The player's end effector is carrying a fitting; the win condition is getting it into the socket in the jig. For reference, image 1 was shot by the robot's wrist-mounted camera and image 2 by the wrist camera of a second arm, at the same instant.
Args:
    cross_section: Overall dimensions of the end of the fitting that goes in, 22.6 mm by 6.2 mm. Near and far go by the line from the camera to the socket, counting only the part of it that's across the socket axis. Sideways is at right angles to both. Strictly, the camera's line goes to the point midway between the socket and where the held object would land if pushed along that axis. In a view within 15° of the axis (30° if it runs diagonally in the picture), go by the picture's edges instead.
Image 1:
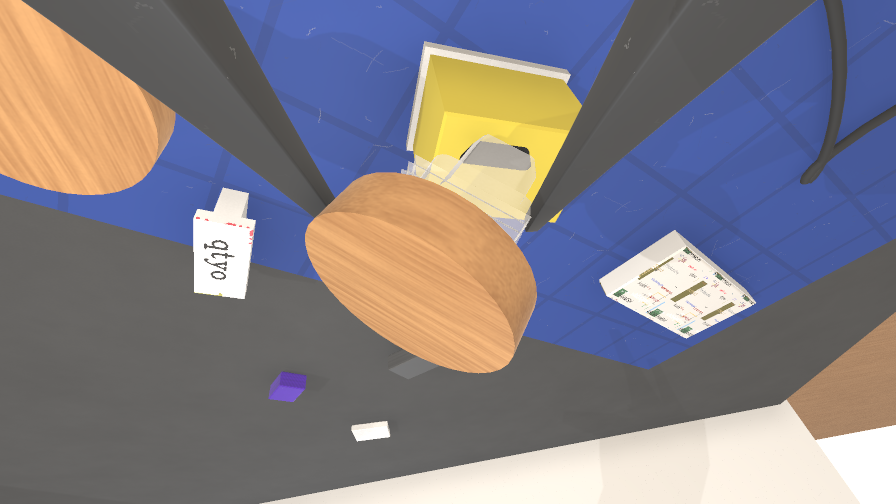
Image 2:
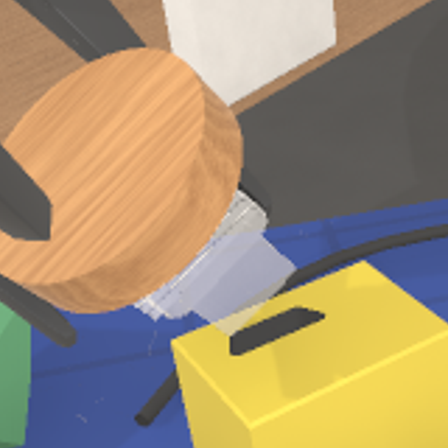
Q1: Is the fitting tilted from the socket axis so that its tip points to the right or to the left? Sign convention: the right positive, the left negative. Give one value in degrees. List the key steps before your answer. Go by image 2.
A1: Tip at (258, 296)
50 mm back along its center line: (128, 192)
If it were straight, that would be at (227, 101)
The difference has a component of 109.4 px to the left
At about 5.0 px/mm, that's 109.4 / 5.0 = 21.9 mm
Its rear end leans asin(21.9 / 50) = 26° that way, so its tip points to the right
=> 26
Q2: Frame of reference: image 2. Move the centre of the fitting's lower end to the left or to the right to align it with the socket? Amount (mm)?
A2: Right, 2.3 mm
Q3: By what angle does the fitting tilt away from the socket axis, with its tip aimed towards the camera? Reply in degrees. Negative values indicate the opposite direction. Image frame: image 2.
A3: -24
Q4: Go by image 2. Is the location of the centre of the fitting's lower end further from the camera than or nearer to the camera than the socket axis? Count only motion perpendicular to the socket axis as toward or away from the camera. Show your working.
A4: Image 2: tip at (258, 296), socket at (273, 328)
Image 1: tip at (507, 152), socket at (498, 155)
Let g be the gap along the axis, d the offset away from image 2's camera, and s the offset to the right in image 2
s ≈ -2.3 mm
In image 2 it looks 8.0 mm out along the axis: 0.81 g + 0.58 d = 8.0
In image 1 it looks 3.0 mm across the axis (right is positive): 0.86 d + 0.51 s = 3.0
Solving: g = 6.4 mm, d = 4.9 mm
=> Further
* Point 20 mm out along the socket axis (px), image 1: (512, 194)
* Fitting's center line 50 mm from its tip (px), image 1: (429, 264)
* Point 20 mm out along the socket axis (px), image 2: (262, 257)
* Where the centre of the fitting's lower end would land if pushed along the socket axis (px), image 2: (261, 318)
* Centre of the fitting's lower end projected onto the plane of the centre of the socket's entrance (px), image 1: (503, 141)
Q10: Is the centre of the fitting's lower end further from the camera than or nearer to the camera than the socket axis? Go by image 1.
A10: Nearer
